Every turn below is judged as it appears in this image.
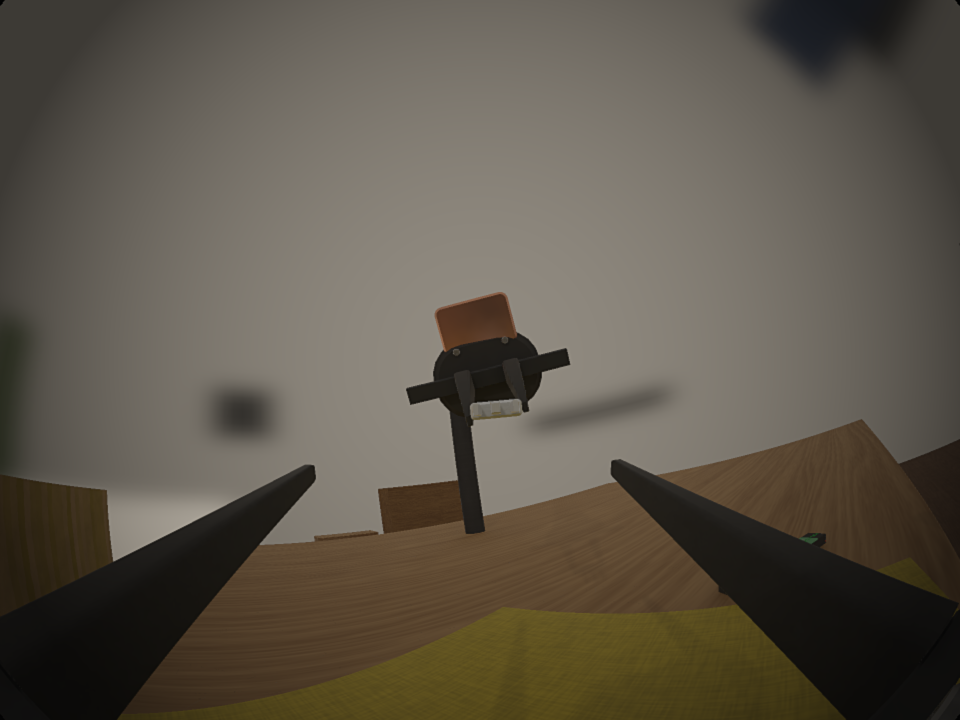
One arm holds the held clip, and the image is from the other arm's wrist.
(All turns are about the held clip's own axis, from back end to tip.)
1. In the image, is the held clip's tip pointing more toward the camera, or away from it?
toward

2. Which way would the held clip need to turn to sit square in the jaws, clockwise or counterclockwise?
counterclockwise
